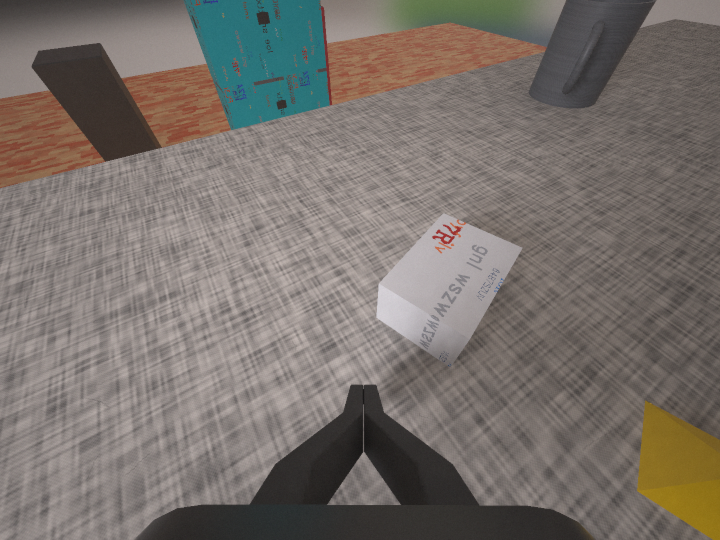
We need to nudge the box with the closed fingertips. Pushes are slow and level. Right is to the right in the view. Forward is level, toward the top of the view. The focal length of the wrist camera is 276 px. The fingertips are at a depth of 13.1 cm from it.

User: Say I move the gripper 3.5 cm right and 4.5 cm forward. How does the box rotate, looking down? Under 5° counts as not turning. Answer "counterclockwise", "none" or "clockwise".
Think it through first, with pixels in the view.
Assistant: The push goes from [363, 402] to [423, 317].
In the view, it goes mostly up.
The center of mass is at [446, 284]. Projected to the push's height, it's at [444, 288].
The push's line passes through the center of mass.
Pushing up, through the center of mass, slides it with almost no turn.
Answer: none
